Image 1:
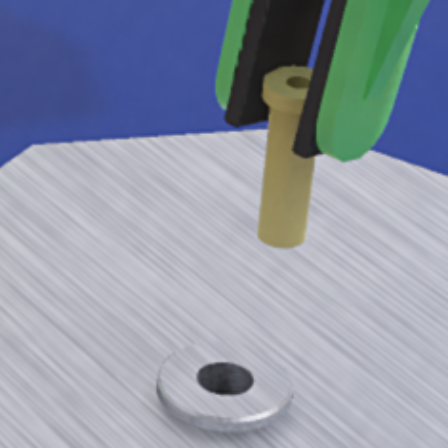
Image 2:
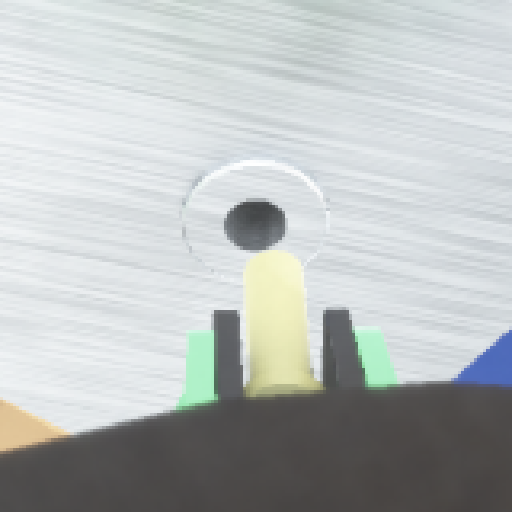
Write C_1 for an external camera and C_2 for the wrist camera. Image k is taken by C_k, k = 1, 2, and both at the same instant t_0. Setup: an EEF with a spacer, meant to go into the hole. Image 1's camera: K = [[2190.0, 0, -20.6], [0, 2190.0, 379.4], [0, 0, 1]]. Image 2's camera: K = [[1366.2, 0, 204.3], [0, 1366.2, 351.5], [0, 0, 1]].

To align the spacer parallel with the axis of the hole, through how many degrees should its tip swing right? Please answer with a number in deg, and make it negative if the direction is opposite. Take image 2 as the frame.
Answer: 0
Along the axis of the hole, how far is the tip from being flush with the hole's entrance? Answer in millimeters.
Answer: 19.0 mm
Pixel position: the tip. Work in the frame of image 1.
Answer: (281, 235)
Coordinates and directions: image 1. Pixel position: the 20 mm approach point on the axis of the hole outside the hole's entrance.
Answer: (238, 247)
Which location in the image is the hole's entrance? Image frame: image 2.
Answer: (255, 225)
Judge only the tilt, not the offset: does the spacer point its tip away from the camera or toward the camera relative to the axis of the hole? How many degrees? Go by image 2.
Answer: 0°
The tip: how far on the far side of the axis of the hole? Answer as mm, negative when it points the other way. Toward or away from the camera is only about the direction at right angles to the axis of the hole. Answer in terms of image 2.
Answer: -7.3
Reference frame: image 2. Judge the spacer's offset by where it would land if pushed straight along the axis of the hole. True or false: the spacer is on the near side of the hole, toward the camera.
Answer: True
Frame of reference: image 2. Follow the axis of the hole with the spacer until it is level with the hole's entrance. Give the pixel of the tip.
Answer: (266, 172)
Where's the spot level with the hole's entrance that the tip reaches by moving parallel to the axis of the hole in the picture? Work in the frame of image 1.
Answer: (267, 358)
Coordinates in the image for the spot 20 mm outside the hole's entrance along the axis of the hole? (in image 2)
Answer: (261, 334)
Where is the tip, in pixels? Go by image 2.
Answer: (273, 274)
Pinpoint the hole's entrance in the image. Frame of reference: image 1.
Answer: (225, 378)
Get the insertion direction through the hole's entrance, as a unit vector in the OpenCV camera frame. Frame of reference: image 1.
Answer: [-0.02, 0.81, 0.59]
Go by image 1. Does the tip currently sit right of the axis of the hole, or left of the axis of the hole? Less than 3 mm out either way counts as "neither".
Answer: right
